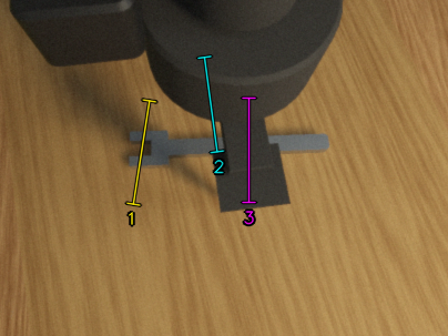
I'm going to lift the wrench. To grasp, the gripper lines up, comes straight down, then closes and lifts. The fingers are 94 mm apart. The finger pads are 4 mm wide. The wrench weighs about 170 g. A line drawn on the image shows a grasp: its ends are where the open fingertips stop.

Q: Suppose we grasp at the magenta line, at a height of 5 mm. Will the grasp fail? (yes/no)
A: no
